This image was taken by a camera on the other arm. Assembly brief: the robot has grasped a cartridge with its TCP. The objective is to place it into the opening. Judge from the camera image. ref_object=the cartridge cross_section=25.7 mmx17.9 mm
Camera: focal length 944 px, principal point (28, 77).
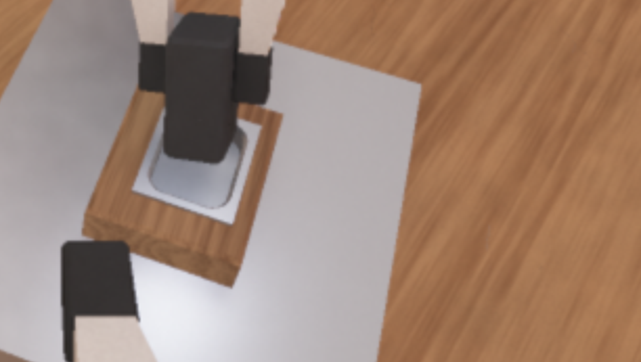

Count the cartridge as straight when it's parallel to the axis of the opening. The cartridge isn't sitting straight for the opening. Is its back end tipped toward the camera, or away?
Away
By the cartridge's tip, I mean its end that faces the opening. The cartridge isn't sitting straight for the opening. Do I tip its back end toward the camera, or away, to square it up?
Toward
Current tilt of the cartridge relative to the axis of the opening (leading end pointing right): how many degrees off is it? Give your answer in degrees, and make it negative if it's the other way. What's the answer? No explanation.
12
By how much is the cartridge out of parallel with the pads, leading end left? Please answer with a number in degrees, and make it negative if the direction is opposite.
0
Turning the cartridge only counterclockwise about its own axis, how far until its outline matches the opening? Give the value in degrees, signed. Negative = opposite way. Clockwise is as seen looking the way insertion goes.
0
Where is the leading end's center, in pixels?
(200, 144)
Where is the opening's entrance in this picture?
(198, 157)
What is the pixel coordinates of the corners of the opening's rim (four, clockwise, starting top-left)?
(175, 107), (247, 130), (223, 210), (146, 184)
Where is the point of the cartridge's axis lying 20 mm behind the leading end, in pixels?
(203, 82)
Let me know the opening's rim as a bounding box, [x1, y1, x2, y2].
[146, 107, 247, 210]
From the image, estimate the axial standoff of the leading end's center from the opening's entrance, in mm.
6
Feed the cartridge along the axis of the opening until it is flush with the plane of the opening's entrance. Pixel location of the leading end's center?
(197, 156)
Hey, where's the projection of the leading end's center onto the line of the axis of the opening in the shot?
(202, 144)
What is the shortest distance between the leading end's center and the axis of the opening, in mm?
0
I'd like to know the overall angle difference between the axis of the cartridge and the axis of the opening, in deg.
28
